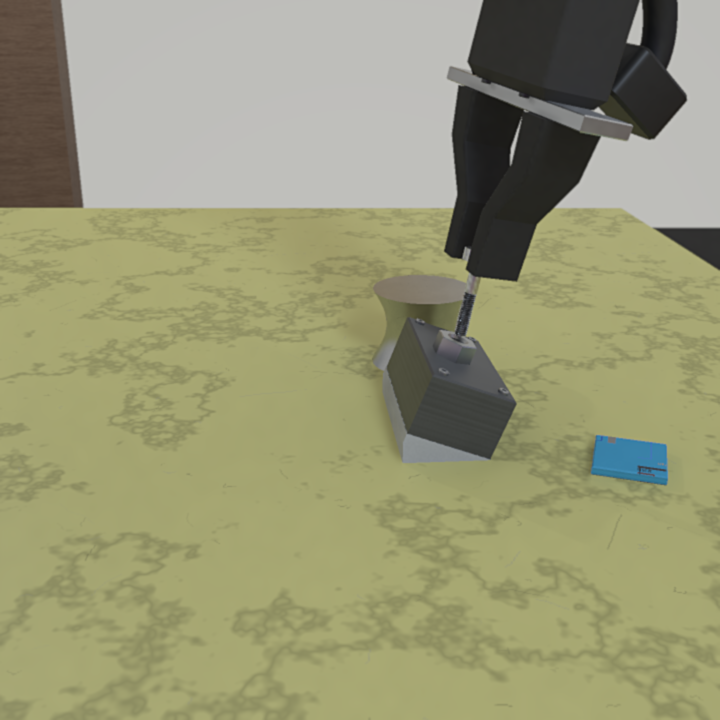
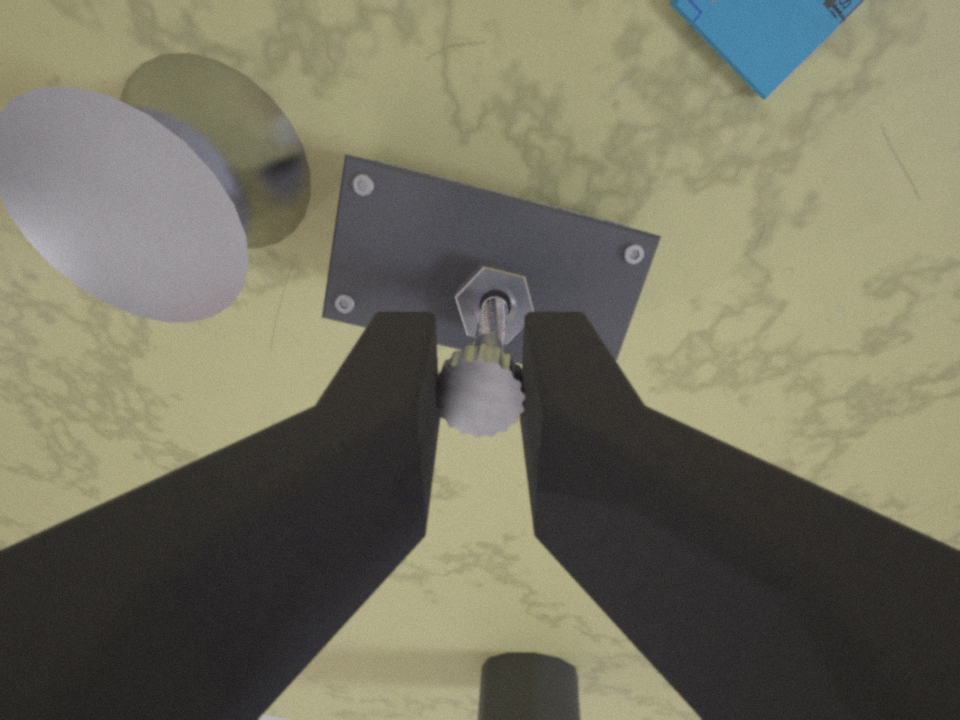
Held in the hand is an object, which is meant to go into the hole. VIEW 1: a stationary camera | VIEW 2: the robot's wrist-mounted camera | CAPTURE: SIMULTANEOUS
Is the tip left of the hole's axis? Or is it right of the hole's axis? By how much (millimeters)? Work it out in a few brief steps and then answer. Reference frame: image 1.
Tip at [459, 335], hole at [458, 338]
Gap along the axis ≈ 1.8 mm
Pushed straight in, it lands at [458, 338]
Its miss has a component of 0.1 px left
Scale that way ≈ 2.23 px/mm
Offset = 0.1 / 2.23 = 0.0 mm
So: 0.0 mm
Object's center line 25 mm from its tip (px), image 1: [473, 281]
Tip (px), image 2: [494, 308]
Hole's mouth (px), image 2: [495, 306]
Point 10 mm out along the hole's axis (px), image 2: [496, 317]
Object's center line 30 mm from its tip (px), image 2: [483, 371]
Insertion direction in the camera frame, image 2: [0.00, -0.33, 0.94]
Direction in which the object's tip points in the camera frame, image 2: [0.09, -0.46, 0.89]
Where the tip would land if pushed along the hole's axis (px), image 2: [494, 306]
